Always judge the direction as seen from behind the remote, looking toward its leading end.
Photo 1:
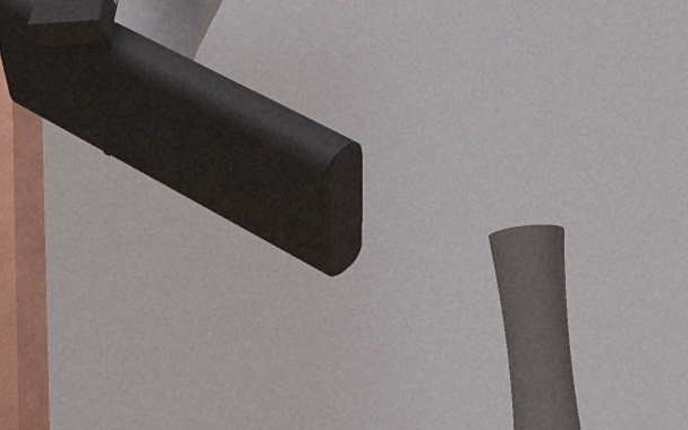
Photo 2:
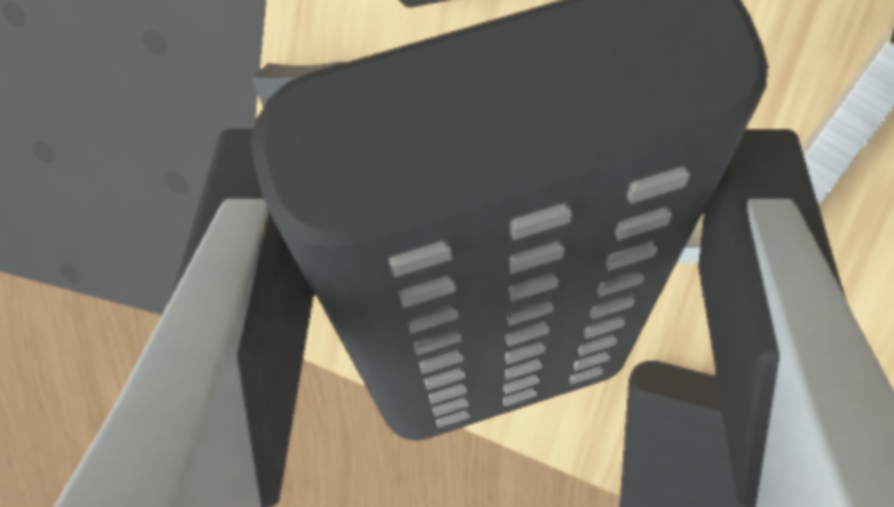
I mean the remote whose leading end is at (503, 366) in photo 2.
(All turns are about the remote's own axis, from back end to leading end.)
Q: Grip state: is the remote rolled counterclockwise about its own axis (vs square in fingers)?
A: yes
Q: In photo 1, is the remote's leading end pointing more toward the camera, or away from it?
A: toward
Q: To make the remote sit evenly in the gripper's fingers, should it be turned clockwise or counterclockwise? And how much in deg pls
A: 18 degrees clockwise
